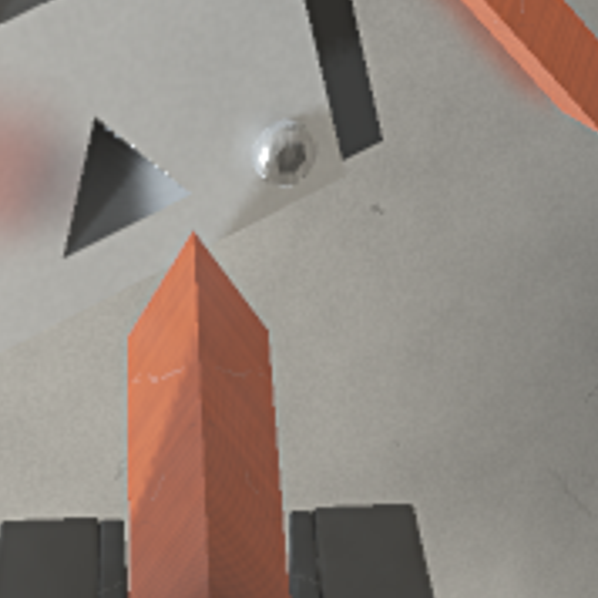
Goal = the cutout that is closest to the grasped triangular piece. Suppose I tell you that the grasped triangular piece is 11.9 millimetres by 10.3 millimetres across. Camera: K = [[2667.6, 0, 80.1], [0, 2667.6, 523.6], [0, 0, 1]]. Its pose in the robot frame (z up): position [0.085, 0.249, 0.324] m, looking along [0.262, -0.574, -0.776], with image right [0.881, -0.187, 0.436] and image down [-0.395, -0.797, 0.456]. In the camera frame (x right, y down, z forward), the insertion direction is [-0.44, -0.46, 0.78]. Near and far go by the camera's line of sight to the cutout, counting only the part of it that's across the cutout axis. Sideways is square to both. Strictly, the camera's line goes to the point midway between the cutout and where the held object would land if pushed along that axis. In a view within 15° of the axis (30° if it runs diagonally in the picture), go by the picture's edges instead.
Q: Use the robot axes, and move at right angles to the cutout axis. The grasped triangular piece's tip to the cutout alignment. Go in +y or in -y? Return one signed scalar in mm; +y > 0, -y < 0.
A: 4.6
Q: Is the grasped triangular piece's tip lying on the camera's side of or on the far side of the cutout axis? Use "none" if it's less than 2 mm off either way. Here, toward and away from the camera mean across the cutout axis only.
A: far side
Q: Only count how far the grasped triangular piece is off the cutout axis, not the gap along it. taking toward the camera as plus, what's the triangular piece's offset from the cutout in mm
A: -3.6 mm
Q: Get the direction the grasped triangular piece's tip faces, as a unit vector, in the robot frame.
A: [0.46, 0.04, -0.89]
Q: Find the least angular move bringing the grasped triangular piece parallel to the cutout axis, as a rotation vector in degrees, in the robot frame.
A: [-3, 27, 0]
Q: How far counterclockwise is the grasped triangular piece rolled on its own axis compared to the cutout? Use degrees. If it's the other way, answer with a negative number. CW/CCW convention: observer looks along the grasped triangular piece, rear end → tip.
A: -11
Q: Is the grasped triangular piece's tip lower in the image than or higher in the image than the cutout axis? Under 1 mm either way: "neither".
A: lower
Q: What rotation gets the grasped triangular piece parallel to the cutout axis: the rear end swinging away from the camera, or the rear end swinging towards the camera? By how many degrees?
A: 14° away
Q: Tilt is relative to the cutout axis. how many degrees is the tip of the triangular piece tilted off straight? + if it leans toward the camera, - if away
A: -14°
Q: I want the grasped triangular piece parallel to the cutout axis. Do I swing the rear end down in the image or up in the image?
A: up
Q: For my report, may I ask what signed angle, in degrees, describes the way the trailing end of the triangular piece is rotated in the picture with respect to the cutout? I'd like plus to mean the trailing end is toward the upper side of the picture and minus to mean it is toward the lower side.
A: -24°
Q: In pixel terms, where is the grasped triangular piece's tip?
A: (196, 300)
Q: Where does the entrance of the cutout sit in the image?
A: (116, 190)
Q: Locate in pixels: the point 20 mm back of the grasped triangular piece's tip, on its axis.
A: (202, 443)
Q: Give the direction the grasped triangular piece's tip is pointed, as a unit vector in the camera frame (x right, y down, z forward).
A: [0.01, -0.62, 0.78]
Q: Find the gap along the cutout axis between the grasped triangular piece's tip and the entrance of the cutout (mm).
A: 13.9
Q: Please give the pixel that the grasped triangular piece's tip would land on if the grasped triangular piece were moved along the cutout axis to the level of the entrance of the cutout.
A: (121, 237)
